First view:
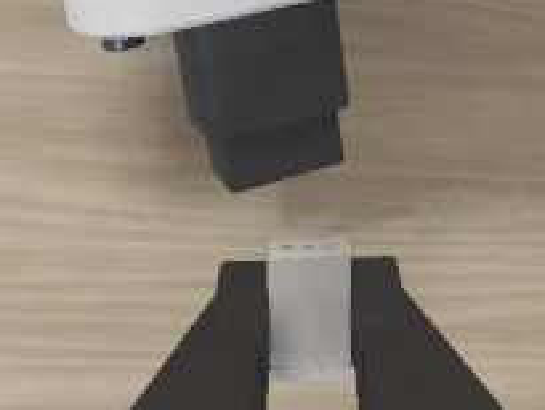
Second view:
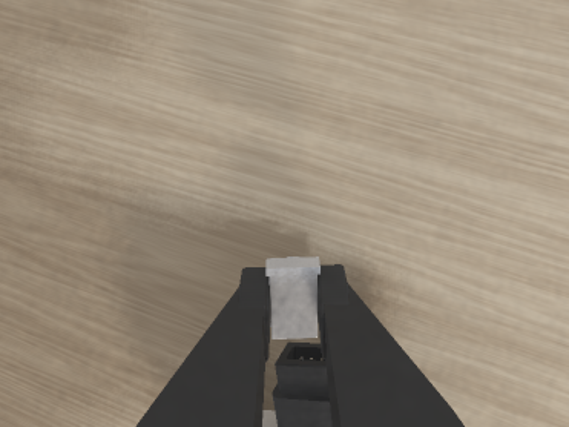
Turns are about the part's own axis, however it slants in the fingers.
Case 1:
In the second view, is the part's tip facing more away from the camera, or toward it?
Away
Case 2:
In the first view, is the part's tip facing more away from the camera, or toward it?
Toward
